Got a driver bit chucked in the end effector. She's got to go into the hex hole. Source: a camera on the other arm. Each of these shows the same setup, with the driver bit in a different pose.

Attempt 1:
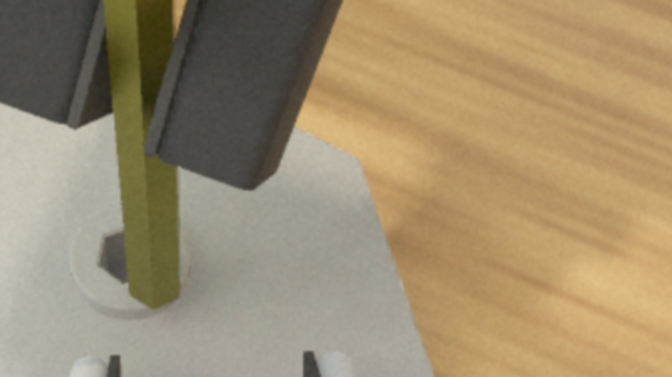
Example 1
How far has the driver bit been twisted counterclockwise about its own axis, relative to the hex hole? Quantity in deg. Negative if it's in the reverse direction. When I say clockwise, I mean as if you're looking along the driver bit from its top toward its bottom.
5.6
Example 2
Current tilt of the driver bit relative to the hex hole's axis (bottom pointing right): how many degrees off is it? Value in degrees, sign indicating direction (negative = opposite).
0.2
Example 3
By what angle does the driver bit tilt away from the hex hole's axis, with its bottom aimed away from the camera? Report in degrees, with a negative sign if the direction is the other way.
0.5
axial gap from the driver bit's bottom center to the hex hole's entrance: 0 mm

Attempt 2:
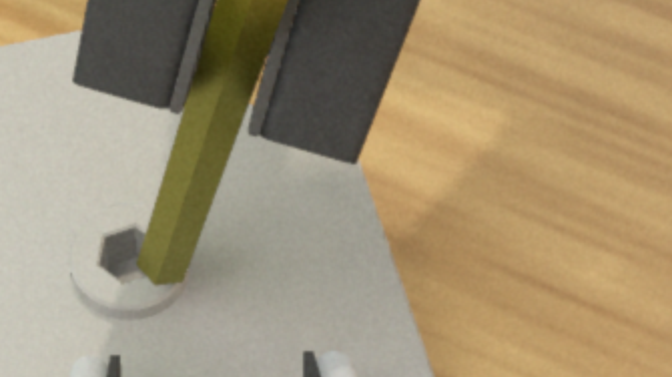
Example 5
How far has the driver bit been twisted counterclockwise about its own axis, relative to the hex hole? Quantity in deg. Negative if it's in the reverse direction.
-8.8
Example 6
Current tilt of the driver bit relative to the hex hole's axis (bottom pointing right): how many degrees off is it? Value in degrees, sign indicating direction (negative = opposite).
-9.4
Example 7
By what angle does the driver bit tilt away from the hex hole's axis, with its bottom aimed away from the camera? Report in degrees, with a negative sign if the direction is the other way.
1.4
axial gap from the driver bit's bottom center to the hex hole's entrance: 1 mm

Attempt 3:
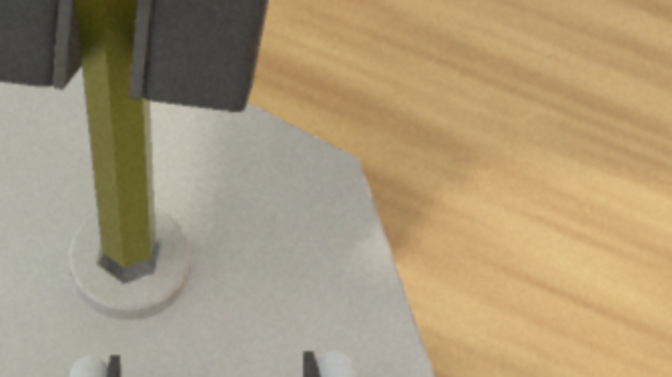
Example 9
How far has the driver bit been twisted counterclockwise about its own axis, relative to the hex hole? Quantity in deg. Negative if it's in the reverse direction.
0.0
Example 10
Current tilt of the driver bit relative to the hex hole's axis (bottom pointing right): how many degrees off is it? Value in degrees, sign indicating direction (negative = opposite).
0.0
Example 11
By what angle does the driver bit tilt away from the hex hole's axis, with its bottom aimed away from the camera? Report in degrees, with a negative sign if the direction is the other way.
0.0
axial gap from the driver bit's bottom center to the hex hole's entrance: 2 mm

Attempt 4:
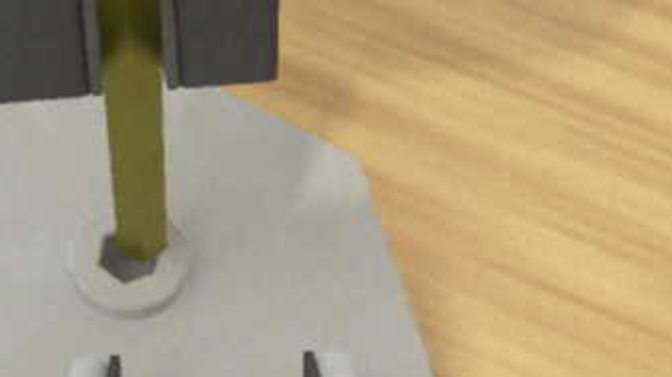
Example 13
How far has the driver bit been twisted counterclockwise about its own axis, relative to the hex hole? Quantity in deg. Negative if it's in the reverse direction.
14.4
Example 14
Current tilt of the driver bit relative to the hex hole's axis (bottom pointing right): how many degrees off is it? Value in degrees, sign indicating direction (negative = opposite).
0.0
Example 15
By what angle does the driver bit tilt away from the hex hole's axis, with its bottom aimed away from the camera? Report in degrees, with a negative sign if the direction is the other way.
0.0
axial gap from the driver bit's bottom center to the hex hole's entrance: 0 mm

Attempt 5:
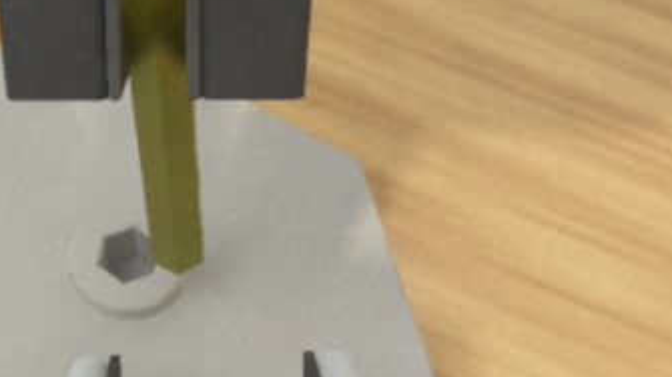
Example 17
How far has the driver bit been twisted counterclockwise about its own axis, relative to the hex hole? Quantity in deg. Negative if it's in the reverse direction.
7.8
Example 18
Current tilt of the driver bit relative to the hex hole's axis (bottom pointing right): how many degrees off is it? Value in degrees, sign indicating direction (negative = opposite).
2.1
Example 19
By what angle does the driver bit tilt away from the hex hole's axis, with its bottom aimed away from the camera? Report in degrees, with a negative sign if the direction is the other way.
-0.4
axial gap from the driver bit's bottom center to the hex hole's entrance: 3 mm
